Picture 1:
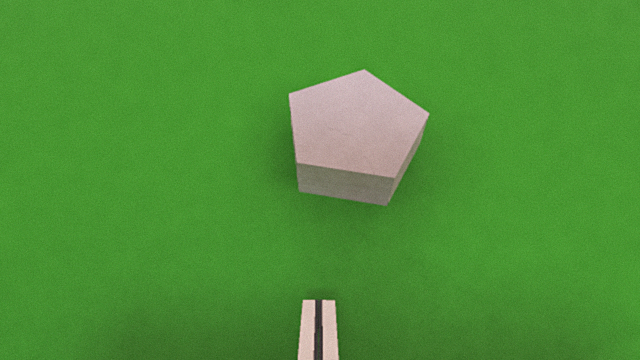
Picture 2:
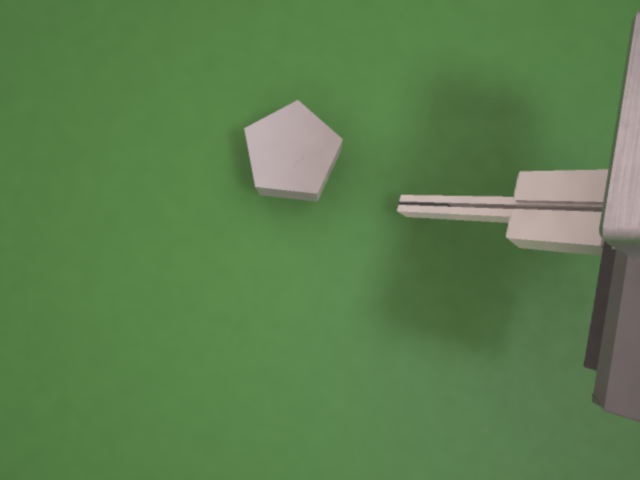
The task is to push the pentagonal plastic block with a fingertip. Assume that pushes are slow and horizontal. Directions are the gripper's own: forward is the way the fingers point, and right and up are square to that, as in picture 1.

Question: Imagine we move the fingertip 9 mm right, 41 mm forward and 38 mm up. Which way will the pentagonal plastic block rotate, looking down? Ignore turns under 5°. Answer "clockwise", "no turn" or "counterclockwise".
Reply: no turn

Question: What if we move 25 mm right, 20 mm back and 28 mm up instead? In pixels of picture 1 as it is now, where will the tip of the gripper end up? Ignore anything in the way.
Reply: [423, 258]
